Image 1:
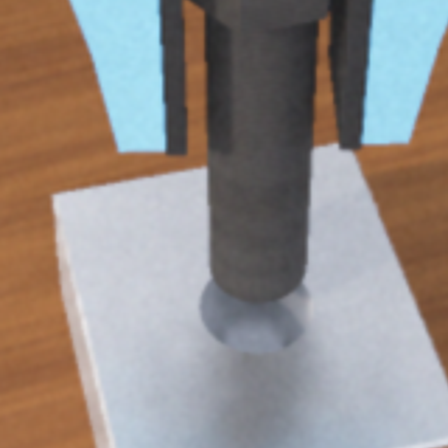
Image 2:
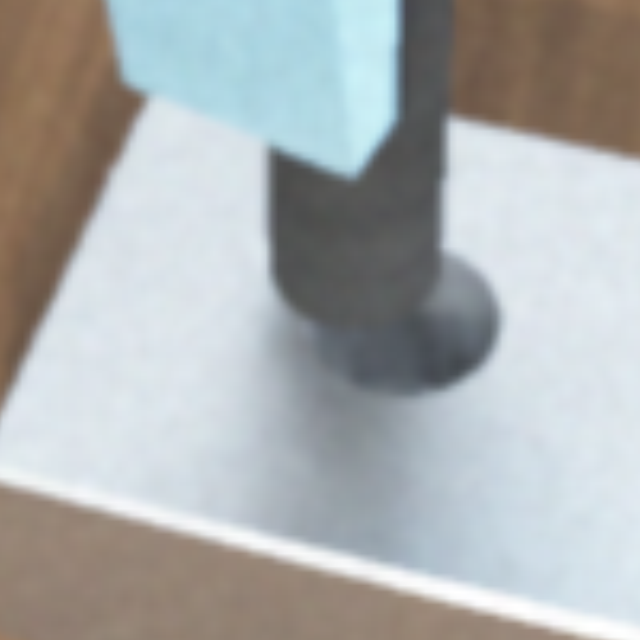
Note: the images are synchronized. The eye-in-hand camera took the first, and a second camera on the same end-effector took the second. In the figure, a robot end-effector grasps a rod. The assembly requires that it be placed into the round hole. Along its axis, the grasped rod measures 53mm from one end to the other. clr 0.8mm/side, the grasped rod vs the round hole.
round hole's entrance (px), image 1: (255,306)
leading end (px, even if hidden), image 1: (257,272)
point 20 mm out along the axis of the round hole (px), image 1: (261,176)
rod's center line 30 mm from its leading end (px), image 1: (261,63)
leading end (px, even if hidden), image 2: (354,277)
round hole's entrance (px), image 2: (402,316)
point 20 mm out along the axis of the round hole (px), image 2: (417,82)
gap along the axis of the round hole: 1.2 mm
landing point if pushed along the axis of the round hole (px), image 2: (354,290)
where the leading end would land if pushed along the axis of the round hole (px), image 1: (257,279)

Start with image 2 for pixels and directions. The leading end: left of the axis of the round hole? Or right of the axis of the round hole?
left

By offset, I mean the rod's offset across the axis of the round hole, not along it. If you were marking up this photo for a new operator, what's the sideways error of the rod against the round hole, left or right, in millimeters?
Left, 2.9 mm

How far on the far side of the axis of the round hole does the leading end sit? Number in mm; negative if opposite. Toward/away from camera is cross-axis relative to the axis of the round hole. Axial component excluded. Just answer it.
1.8
